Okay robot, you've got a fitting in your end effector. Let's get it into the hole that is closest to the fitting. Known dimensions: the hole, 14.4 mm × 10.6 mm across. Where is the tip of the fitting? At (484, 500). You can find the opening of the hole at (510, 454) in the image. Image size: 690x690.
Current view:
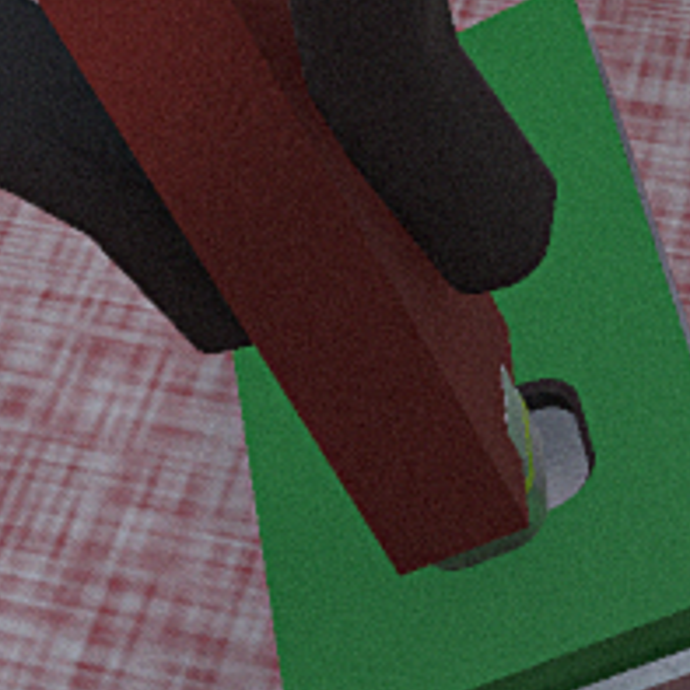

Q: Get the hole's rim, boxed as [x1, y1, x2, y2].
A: [440, 386, 585, 525]
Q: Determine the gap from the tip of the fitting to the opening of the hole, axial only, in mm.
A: 0.7 mm
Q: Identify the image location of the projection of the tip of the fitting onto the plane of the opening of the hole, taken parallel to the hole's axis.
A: (487, 506)
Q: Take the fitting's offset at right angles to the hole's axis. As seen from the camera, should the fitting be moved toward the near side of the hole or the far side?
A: far
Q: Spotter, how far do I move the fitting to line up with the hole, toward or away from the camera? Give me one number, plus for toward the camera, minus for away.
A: -4.5 mm
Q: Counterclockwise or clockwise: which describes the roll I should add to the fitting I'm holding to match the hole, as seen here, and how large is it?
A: Counterclockwise, 5°.
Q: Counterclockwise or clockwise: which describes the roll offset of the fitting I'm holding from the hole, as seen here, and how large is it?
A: Clockwise, 5°.
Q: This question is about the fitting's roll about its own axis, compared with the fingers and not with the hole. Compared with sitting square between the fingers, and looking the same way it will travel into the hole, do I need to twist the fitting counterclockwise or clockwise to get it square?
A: clockwise
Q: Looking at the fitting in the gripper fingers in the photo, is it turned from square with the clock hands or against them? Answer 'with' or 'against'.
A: against
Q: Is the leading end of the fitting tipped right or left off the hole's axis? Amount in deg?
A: Right, 4°
